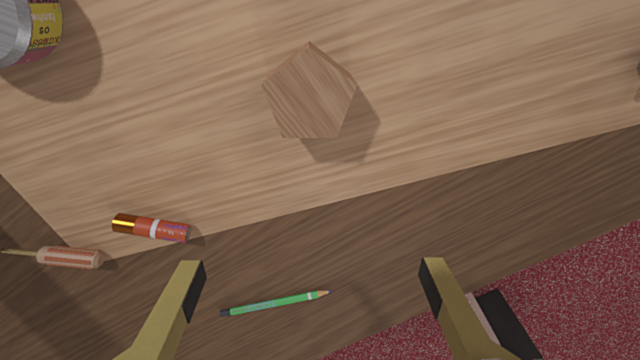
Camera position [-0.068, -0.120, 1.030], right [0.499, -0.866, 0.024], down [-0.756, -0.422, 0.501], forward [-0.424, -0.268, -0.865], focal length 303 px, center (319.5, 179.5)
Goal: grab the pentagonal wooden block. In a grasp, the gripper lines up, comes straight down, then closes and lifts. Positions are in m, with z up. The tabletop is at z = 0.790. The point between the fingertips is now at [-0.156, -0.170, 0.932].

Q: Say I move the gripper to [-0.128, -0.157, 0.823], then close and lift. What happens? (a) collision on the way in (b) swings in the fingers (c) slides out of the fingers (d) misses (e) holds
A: e

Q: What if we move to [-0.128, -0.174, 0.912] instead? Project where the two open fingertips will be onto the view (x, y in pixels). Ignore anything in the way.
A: [247, 200] and [451, 198]

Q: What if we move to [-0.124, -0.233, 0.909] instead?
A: [356, 237] and [537, 235]
